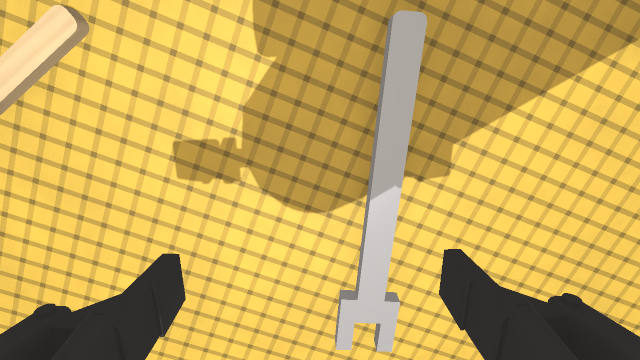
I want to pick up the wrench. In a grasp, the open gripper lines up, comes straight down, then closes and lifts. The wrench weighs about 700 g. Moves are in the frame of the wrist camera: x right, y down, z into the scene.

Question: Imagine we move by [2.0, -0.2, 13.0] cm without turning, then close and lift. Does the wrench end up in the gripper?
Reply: Yes

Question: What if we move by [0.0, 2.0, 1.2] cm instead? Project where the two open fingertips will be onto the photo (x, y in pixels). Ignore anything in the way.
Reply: [195, 316] and [430, 311]

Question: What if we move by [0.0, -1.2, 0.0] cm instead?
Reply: [182, 243] and [441, 239]
